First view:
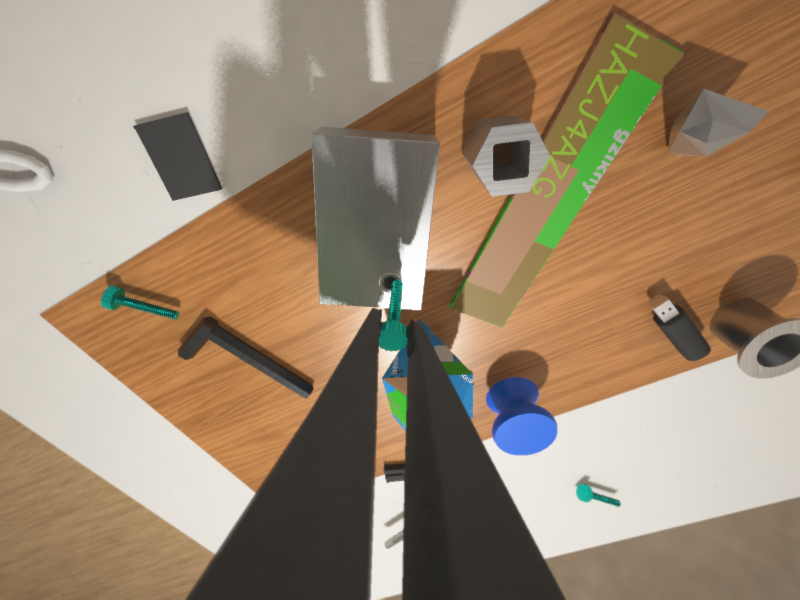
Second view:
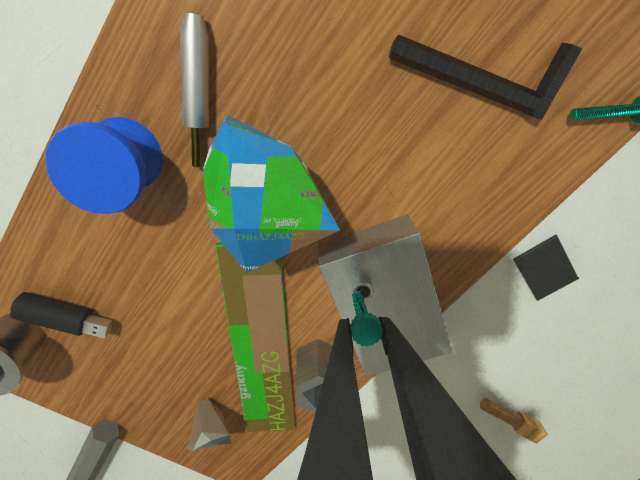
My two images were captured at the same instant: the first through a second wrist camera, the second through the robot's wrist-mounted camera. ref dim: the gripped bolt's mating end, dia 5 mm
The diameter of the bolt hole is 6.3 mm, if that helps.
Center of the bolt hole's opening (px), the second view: [363, 292]
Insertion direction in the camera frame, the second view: [-0.03, -0.43, 0.90]
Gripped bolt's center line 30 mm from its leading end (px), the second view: [365, 327]
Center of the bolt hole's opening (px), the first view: [390, 283]
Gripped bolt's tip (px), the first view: [397, 283]
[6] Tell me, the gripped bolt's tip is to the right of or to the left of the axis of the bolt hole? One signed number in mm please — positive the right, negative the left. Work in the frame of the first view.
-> 3.1
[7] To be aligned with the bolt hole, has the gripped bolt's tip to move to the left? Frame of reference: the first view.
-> Yes
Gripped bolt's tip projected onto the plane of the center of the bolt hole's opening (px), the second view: [356, 295]
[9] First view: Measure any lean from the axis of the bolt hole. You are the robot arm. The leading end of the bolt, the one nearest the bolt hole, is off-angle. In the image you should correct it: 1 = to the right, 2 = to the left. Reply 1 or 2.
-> 2
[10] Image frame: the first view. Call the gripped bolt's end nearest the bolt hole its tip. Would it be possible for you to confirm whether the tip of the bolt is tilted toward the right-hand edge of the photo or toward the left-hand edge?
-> It is tilted toward the right-hand edge.
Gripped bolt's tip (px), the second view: [357, 295]
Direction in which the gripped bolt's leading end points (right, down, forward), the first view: [0.06, -0.64, 0.77]
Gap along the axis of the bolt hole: 0.5 mm
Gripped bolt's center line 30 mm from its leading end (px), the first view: [392, 332]
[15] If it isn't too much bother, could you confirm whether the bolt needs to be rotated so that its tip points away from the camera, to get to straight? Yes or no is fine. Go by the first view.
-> Yes
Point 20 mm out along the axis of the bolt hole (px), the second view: [369, 319]
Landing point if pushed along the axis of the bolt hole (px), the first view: [397, 283]
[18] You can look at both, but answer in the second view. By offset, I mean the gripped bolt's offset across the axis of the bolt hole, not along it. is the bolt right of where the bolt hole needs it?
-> no
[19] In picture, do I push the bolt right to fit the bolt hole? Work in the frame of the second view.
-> Yes
